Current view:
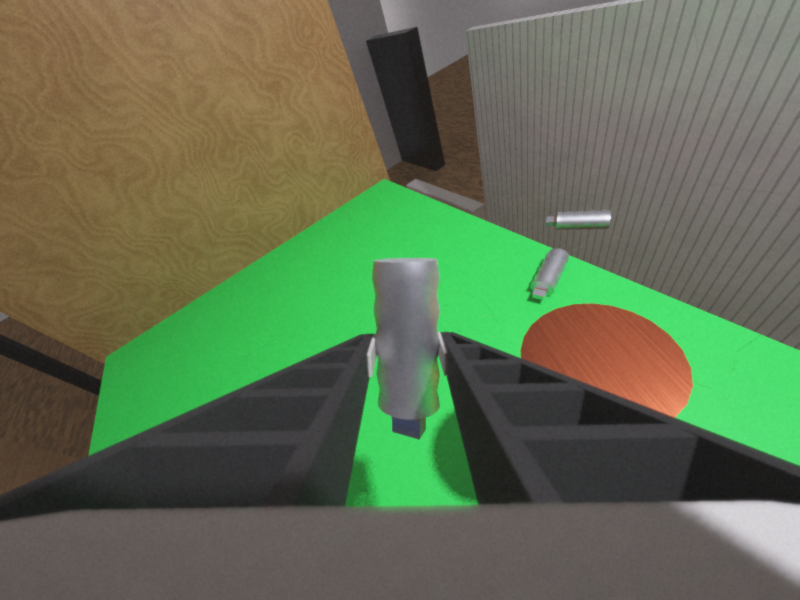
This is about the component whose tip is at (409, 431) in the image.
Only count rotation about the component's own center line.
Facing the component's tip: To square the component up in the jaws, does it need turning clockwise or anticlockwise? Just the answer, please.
clockwise

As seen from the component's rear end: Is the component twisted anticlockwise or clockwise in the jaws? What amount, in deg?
26 deg clockwise

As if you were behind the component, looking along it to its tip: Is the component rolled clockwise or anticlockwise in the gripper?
clockwise

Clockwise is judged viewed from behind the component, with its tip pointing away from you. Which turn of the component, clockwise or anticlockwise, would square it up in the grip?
anticlockwise
